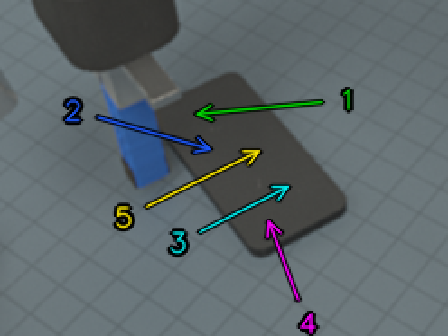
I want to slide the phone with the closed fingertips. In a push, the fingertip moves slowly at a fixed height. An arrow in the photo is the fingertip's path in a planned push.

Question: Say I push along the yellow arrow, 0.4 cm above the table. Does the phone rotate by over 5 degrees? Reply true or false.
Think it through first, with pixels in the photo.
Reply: The push goes from (146, 206) to (258, 151).
In the photo, it goes mostly right.
The center of mass is at (245, 158).
The push's line passes through the center of mass.
Pushing right, through the center of mass, slides it with almost no turn.
Answer: false
